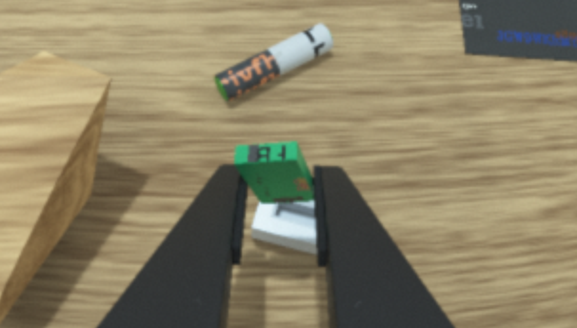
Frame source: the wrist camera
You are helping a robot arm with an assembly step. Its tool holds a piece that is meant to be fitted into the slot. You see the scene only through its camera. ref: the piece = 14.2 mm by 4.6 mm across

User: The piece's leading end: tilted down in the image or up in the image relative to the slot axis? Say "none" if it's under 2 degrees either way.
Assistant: down

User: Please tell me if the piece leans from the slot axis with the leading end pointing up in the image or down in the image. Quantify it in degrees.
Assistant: 6.7 degrees down

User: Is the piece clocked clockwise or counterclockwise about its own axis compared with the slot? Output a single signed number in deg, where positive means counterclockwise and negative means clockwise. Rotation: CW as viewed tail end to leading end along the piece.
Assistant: 13.7

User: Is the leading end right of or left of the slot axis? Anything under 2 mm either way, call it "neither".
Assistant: left

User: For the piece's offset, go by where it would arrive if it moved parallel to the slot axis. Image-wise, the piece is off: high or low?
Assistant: Low

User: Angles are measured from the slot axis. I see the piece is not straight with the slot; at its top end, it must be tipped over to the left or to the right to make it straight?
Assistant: It must be tipped to the right.

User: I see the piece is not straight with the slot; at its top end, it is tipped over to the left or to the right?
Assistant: It is tipped to the left.
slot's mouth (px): [301, 212]
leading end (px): [288, 194]
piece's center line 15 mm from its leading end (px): [275, 171]
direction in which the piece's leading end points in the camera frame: [0.22, 0.60, 0.77]

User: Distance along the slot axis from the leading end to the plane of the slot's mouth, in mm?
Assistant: Hard to tell when looking along the axis: roughly 23 to 43 mm. A side view would settle it.
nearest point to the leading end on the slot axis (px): [312, 184]
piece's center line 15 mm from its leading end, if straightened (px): [293, 177]
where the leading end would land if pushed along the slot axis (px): [280, 221]
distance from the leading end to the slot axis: 6.9 mm
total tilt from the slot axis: 17.5 degrees
